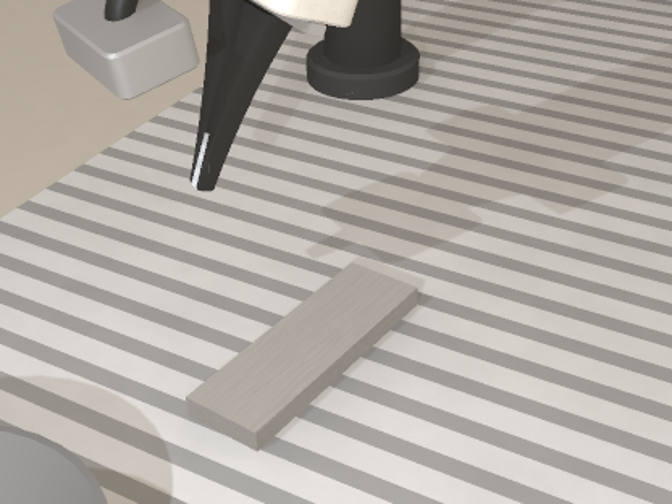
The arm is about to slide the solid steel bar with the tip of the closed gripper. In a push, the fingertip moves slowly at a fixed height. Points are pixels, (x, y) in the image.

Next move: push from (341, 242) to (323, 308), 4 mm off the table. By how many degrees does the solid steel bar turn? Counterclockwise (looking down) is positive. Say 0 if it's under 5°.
-10
